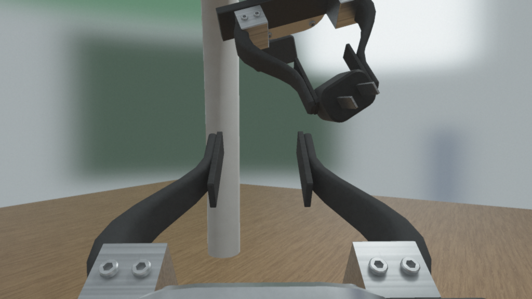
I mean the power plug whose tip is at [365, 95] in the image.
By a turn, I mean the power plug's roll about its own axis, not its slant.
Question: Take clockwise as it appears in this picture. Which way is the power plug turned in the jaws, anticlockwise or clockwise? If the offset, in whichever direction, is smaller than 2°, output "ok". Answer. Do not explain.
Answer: Anticlockwise

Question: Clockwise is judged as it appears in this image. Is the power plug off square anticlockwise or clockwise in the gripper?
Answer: Anticlockwise

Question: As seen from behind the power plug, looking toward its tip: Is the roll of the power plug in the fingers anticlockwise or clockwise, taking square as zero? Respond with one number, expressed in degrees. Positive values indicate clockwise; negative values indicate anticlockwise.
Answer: +16.3
